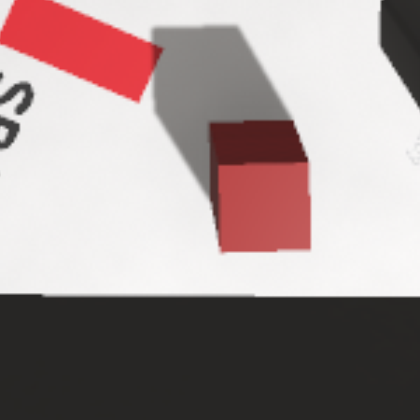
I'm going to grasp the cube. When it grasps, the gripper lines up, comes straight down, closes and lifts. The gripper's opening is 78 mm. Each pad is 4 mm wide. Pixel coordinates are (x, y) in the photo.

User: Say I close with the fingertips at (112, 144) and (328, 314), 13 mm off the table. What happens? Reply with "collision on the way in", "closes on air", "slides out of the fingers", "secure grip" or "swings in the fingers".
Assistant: slides out of the fingers
